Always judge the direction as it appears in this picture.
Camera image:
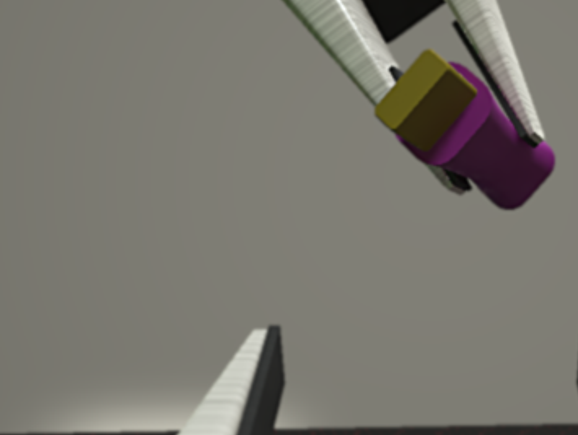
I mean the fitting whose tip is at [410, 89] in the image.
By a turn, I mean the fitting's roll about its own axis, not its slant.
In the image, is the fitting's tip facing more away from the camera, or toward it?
toward

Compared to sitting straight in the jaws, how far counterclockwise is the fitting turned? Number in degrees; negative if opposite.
16

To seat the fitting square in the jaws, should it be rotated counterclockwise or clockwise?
clockwise
